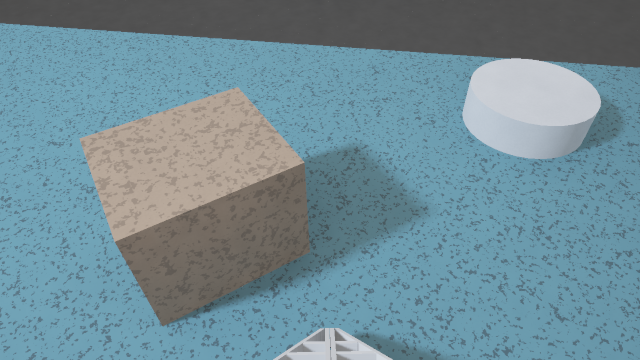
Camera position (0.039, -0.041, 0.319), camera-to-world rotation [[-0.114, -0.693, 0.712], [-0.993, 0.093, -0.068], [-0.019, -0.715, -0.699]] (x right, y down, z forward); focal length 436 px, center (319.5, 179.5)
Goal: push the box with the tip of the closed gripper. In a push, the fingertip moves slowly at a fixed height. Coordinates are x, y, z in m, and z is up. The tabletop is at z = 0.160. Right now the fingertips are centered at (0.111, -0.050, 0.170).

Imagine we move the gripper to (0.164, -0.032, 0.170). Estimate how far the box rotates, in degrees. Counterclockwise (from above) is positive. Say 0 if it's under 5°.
15

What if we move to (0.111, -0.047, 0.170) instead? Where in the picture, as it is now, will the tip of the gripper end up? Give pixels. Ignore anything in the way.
(320, 337)

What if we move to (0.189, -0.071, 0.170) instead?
(351, 179)

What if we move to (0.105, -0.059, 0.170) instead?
(357, 348)

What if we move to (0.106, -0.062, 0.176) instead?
(364, 339)

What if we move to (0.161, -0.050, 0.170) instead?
(314, 228)

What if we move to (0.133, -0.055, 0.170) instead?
(334, 282)
